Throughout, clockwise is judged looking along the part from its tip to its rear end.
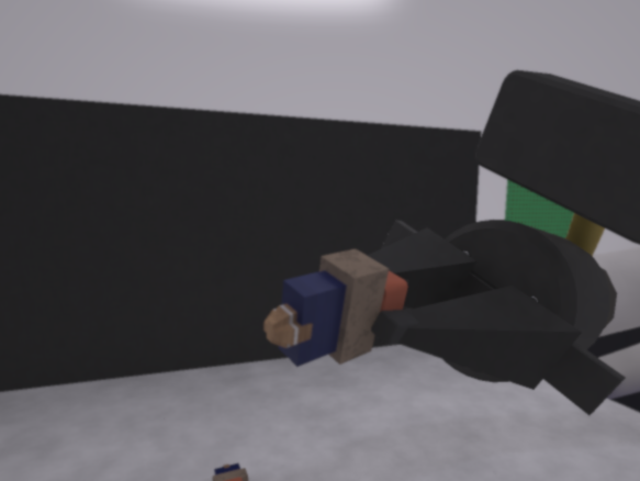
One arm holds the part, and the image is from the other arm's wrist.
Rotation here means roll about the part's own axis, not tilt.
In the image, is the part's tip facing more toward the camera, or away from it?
toward
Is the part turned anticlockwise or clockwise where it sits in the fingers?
anticlockwise
